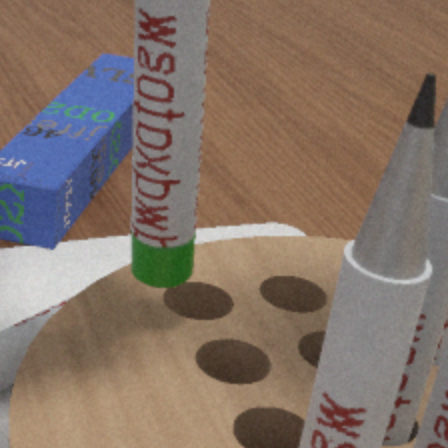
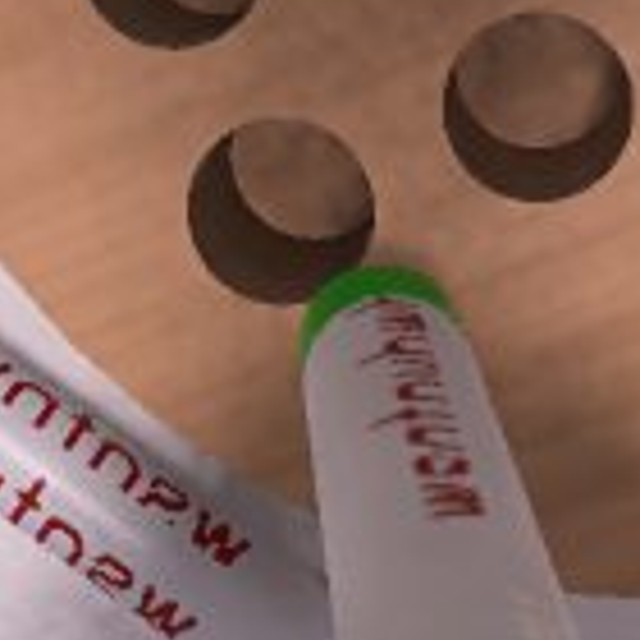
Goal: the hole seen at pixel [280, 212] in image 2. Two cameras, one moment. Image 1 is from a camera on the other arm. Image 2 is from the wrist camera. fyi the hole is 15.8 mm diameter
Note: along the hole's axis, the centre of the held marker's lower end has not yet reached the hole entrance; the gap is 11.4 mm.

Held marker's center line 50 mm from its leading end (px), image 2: (434, 559)

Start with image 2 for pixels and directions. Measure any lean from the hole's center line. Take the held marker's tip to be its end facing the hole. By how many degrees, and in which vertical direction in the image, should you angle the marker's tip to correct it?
2.7° down

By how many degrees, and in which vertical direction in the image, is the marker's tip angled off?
2.7° up
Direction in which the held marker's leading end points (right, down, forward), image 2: [-0.09, -0.22, 0.97]
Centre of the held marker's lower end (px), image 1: (161, 271)
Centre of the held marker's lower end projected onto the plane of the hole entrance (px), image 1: (156, 317)
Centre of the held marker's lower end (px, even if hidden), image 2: (380, 341)
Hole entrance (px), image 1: (198, 300)

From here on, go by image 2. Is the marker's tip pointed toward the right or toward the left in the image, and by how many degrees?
Toward the left, 7.2°

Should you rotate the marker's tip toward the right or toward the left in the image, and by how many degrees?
Toward the right, 7.2°

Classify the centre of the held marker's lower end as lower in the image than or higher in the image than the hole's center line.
Lower

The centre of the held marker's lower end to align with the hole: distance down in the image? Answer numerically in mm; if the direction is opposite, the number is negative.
-8
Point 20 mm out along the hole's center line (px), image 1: (209, 221)
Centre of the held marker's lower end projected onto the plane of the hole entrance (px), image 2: (389, 311)

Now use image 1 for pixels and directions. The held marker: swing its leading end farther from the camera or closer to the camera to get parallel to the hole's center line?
Closer

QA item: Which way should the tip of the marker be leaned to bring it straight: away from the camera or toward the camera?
The tip should be leaned 7.2° toward the camera.
